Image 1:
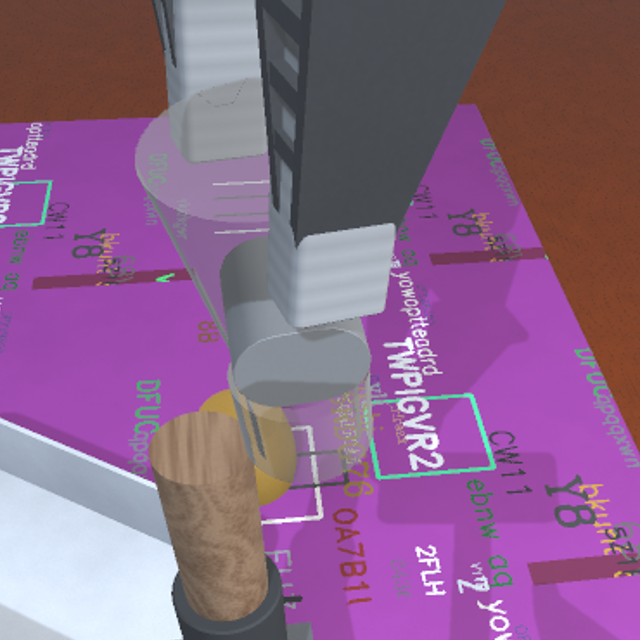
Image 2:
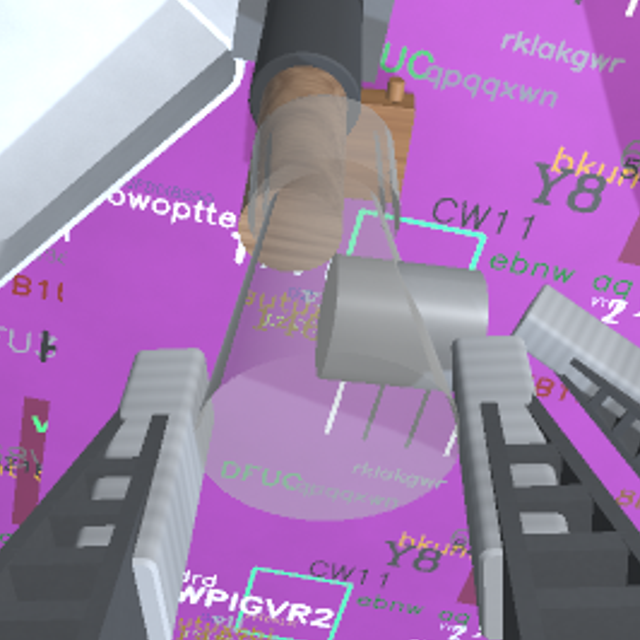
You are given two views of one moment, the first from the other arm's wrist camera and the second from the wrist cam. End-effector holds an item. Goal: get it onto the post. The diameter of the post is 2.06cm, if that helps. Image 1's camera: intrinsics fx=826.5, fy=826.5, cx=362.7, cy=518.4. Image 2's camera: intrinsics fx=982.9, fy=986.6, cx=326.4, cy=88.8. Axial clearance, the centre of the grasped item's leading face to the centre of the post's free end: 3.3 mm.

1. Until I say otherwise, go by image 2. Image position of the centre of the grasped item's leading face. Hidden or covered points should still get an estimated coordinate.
(323,151)
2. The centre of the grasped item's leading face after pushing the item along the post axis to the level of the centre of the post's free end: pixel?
(324,141)
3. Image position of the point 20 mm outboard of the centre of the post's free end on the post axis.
(282,299)
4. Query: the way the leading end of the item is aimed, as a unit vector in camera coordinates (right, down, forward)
[-0.01, -0.57, 0.82]
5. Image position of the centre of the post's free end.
(290,231)
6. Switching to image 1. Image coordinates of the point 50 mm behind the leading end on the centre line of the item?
(274,216)
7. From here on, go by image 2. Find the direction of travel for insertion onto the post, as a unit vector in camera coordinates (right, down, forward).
[0.04, -0.49, 0.87]
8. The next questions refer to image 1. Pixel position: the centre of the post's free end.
(200,446)
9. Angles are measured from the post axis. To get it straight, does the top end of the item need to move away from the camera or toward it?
Away
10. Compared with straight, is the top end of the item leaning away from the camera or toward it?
Toward
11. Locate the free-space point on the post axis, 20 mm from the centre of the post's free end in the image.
(185,370)
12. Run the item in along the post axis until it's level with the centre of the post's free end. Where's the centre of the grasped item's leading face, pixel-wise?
(309,444)
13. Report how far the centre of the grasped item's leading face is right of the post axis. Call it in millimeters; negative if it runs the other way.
21.8
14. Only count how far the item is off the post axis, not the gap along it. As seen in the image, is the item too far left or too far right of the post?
Too far right
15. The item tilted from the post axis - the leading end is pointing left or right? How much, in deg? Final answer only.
right, 5°
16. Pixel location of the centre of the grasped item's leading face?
(308,432)
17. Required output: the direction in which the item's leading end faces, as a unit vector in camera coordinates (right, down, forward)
[0.05, 0.56, 0.82]
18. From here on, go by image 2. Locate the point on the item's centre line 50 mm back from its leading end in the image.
(327,370)
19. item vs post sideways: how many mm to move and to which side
4.8 mm, left
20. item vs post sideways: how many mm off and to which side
4.8 mm, right
